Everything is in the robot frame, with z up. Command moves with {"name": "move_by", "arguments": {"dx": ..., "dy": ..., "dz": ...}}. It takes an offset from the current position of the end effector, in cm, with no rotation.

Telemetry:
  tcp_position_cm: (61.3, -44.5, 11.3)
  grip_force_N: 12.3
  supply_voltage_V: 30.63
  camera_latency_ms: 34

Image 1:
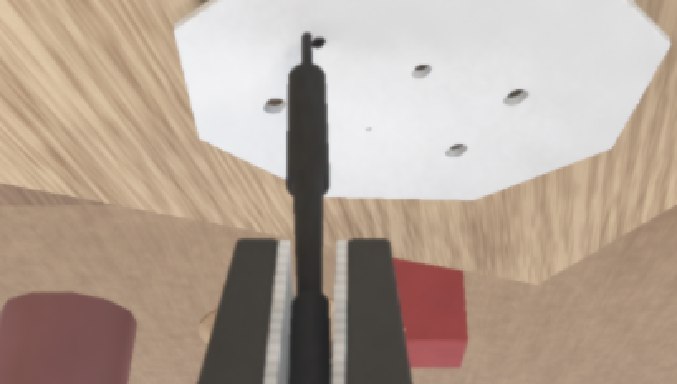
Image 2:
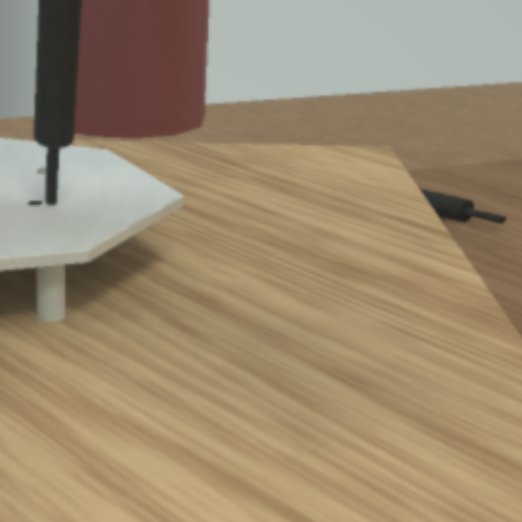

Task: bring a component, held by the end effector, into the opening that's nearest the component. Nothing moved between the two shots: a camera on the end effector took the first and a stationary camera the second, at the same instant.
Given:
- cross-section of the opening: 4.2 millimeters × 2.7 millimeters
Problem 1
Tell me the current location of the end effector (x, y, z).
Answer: (61.3, -44.5, 11.3)
